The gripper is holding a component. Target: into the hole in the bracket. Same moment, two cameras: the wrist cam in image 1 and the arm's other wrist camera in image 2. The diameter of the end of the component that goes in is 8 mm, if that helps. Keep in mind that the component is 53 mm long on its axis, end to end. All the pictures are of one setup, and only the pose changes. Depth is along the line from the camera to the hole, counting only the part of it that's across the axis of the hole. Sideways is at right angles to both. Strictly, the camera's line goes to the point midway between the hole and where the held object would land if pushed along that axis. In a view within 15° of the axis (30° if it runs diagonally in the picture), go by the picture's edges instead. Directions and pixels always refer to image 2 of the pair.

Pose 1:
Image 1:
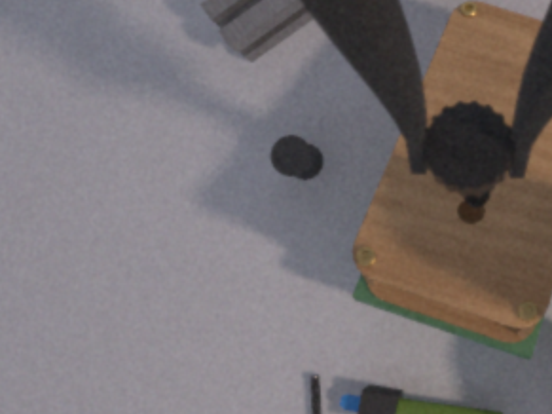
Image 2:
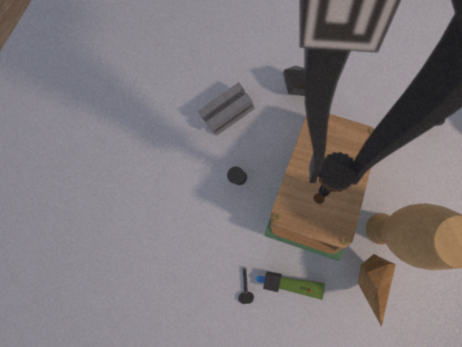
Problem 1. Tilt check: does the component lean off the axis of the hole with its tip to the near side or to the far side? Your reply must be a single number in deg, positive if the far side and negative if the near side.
10
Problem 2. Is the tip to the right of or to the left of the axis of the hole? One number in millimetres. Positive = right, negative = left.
0.8
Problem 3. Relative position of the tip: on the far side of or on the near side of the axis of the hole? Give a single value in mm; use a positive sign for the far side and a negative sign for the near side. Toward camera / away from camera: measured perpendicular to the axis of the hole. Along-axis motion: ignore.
1.4
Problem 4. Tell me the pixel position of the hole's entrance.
[319, 198]
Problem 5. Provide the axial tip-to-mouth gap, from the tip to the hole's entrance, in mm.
11.5

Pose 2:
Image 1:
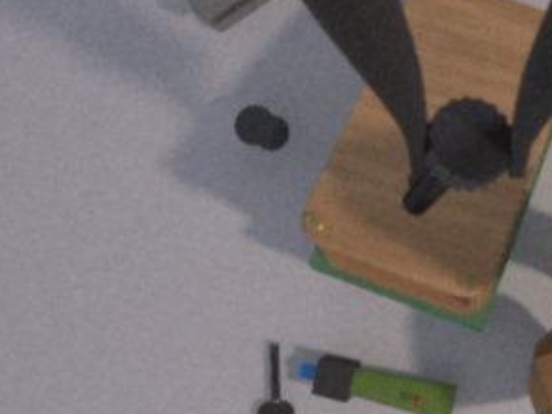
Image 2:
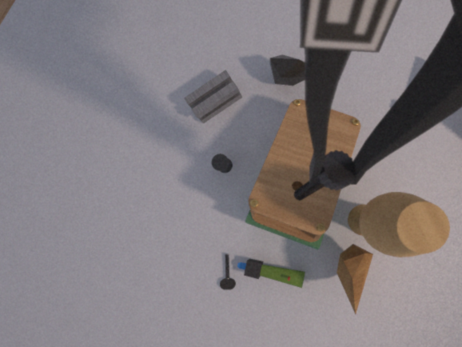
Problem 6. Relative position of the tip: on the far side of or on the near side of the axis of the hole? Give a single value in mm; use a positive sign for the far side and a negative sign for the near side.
-11.5
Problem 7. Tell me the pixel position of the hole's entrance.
[297, 185]
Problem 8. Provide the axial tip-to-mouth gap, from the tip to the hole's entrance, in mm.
12.7

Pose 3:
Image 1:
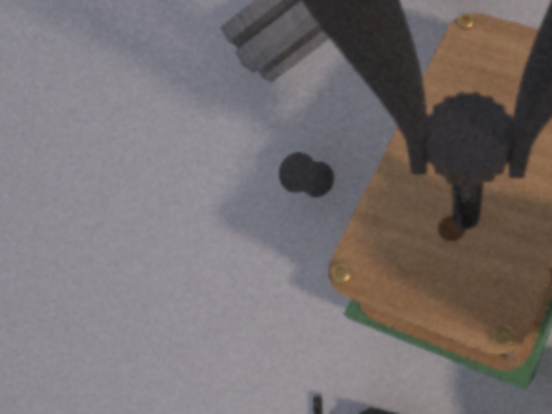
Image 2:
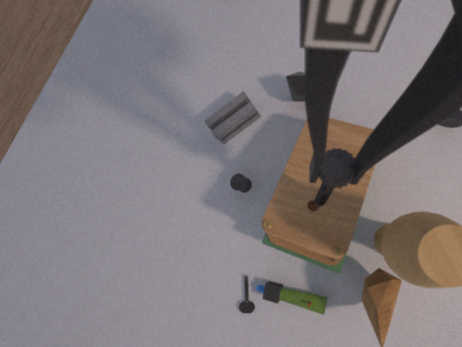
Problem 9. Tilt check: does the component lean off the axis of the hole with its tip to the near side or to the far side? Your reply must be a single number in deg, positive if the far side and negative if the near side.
1
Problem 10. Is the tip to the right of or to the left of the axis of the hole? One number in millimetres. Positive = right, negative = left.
4.4
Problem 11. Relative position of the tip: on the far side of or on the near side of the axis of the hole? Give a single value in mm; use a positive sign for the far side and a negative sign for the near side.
2.3
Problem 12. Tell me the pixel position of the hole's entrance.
[313, 205]
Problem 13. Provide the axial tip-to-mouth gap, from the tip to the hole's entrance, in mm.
3.4

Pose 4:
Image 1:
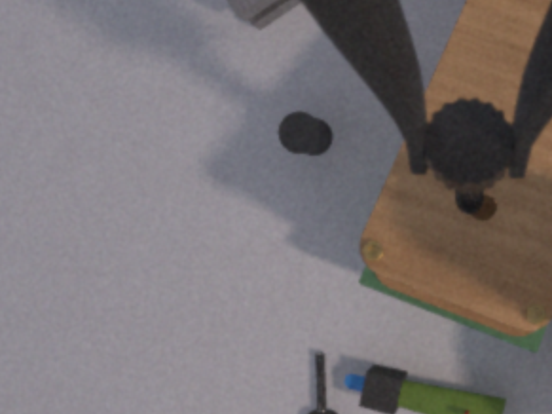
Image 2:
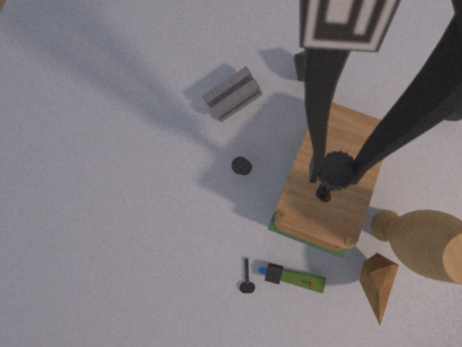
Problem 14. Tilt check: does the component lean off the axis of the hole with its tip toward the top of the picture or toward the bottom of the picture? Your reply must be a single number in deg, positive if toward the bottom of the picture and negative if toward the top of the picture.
-1
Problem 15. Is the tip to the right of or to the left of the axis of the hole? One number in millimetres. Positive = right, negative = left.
-3.9
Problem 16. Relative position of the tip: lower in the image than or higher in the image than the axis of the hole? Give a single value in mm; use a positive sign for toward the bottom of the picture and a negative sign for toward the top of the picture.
-0.1
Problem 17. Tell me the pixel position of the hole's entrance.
[325, 196]
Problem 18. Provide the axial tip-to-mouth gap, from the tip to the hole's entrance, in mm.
5.3

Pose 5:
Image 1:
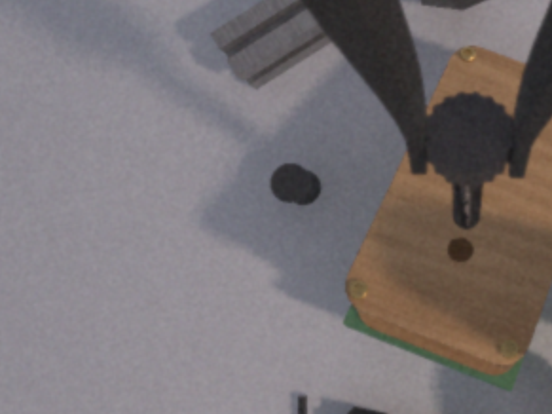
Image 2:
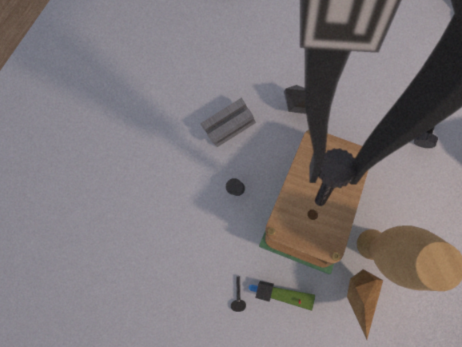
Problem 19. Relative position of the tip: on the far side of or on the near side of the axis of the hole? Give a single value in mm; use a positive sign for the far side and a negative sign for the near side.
2.5
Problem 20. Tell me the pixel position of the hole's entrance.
[312, 214]
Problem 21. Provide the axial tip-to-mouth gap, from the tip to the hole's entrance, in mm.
24.1
